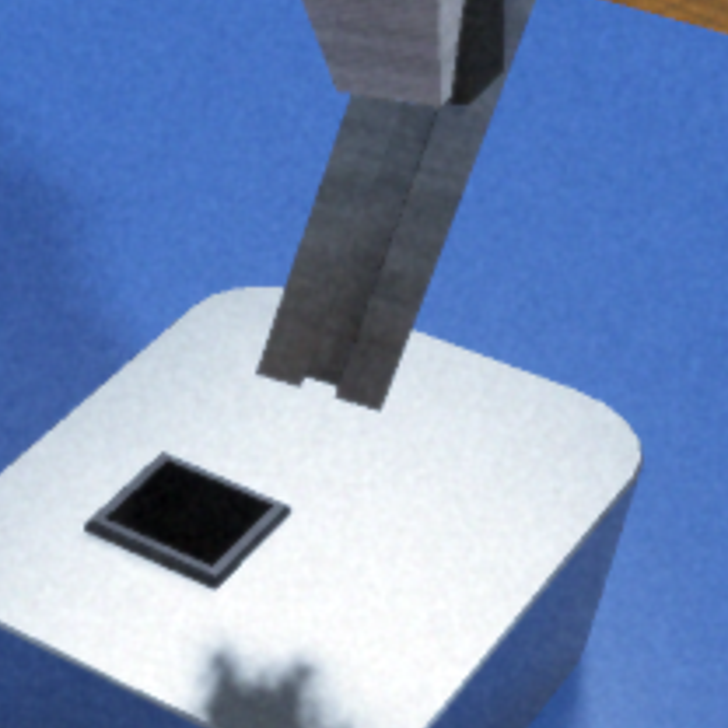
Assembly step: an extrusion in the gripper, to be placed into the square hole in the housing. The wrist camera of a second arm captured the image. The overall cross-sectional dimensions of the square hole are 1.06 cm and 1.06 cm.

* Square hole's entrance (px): (189, 511)
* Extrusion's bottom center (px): (322, 373)
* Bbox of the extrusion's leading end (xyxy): [254, 336, 388, 412]
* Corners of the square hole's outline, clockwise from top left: (104, 518), (167, 459), (273, 505), (211, 566)
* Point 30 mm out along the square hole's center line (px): (234, 216)
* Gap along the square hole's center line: 18.5 mm
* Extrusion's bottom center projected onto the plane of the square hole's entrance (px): (288, 550)
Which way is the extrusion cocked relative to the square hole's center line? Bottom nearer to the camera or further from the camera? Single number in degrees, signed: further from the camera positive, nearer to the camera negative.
-16
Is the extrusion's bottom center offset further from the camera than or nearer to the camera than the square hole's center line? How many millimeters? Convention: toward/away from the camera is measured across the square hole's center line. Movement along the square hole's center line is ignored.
3.2 mm nearer
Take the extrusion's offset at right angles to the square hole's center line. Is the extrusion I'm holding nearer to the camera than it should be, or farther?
It's nearer than it should be.
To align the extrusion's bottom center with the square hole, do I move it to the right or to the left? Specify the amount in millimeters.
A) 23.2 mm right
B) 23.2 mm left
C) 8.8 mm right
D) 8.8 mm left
D
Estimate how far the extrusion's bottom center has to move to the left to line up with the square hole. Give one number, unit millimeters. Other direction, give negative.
8.8
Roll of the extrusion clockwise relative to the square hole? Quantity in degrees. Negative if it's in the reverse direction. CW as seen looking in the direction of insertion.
-20
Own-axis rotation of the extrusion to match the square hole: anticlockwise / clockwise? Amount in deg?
20° clockwise
